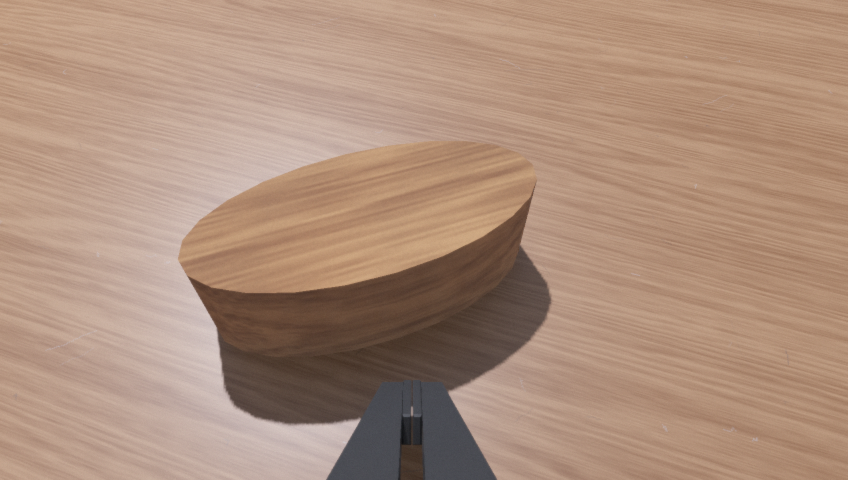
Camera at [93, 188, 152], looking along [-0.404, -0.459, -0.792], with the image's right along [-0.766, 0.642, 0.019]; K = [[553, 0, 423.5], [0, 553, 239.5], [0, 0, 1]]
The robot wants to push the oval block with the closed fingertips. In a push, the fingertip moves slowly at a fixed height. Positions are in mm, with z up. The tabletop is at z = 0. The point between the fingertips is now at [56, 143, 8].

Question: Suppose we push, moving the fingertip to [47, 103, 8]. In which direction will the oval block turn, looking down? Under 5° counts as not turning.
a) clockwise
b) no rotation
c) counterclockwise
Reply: a

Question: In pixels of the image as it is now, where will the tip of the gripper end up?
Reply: [351, 281]

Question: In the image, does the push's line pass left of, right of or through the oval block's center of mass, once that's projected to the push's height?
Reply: Left of it
